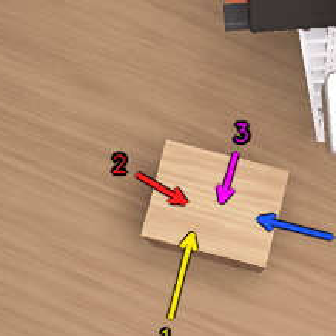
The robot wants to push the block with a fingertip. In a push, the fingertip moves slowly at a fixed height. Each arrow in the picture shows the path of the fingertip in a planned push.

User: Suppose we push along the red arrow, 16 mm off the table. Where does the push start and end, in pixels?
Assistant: From [138, 175] to [184, 201]

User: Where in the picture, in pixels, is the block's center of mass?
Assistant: [216, 211]

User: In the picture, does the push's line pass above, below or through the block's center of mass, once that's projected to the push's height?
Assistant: Through it

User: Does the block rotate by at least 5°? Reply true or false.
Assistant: false
